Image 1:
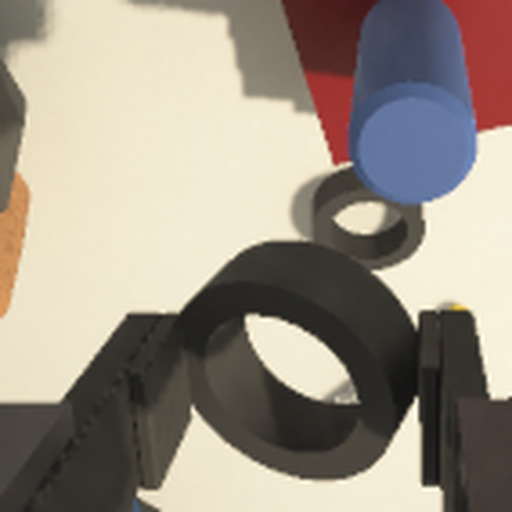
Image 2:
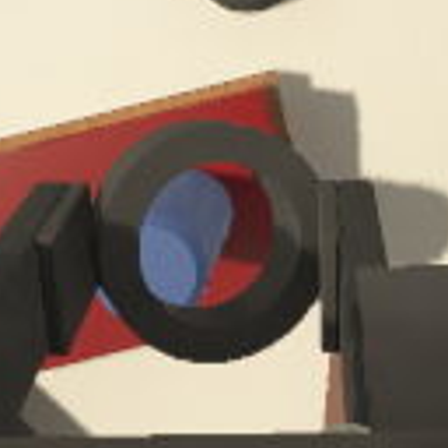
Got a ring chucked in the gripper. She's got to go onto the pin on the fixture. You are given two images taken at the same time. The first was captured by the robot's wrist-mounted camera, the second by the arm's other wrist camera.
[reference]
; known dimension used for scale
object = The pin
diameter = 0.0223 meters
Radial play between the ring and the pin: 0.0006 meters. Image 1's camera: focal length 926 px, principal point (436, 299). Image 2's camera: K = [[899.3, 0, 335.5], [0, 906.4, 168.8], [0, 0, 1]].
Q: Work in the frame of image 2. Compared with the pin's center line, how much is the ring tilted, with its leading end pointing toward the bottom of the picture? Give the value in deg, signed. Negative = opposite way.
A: 2

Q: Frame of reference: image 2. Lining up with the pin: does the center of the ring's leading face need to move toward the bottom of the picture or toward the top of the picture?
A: Down

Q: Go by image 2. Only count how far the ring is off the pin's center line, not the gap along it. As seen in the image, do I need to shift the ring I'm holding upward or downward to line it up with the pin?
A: downward

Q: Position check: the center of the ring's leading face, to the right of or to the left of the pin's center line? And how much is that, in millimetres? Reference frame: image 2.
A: 14.3 mm right

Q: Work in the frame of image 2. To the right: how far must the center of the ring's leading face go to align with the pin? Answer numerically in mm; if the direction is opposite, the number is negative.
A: -14.3

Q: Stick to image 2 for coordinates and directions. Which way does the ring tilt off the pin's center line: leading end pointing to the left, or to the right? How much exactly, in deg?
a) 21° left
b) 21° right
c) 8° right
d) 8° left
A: a

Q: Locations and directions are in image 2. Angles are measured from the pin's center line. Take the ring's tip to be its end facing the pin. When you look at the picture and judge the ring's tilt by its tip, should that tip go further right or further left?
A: The tip should go further right.

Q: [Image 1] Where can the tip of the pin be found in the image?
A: (412, 150)

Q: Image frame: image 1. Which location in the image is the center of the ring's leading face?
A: (316, 339)

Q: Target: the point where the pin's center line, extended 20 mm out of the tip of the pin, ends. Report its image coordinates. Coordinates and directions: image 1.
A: (413, 204)

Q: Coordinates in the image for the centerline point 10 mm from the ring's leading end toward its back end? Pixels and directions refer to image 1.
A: (285, 380)

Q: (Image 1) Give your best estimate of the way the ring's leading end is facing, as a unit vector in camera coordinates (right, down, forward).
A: [0.34, -0.53, 0.78]

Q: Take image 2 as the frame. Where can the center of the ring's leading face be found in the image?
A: (201, 231)

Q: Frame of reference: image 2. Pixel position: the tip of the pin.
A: (148, 273)

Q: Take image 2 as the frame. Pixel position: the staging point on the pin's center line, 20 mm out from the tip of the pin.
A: (127, 304)

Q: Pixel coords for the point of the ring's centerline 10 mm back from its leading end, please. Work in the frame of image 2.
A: (219, 243)

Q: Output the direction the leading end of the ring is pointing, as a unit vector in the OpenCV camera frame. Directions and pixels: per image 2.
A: [-0.39, -0.11, 0.91]

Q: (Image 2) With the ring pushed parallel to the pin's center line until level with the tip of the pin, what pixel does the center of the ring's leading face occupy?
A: (222, 193)

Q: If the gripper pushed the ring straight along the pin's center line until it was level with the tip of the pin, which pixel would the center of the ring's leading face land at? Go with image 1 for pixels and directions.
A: (331, 230)

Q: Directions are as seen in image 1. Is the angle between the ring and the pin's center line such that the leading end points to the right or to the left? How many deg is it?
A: 21° right

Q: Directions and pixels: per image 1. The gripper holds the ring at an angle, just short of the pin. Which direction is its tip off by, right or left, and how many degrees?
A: Right, 21 degrees
